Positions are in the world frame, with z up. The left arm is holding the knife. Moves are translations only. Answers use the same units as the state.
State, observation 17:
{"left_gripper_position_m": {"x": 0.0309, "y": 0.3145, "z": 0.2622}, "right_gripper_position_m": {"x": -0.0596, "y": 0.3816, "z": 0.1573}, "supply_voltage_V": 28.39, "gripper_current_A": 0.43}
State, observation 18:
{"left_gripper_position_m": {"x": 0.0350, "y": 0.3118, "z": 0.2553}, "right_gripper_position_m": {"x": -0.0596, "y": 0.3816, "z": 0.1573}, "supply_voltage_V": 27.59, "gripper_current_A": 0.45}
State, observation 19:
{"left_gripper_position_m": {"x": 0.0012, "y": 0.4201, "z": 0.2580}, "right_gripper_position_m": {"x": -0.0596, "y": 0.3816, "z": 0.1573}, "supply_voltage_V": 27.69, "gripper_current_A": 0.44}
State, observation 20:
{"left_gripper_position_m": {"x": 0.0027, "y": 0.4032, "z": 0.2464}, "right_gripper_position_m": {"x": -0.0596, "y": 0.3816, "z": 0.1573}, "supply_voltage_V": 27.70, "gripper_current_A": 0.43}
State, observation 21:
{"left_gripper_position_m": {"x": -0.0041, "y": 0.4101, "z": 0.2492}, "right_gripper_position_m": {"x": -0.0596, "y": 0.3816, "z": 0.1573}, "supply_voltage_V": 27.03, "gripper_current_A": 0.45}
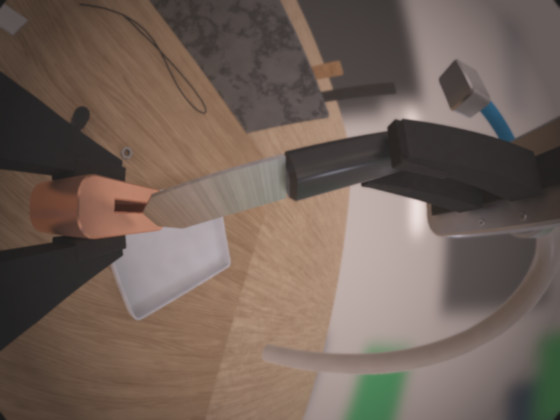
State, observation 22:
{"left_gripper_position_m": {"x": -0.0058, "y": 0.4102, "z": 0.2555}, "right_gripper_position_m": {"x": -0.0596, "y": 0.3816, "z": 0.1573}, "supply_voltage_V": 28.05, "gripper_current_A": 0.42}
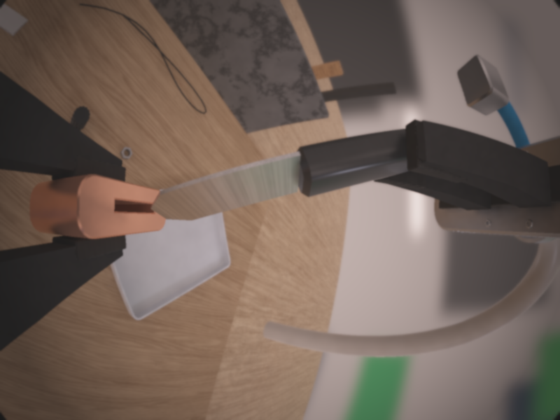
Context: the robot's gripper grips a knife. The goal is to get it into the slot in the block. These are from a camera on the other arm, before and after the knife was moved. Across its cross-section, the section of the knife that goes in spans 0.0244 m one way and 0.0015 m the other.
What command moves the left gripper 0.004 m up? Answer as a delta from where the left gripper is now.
{"x": 0.0000, "y": 0.0000, "z": 0.0040}
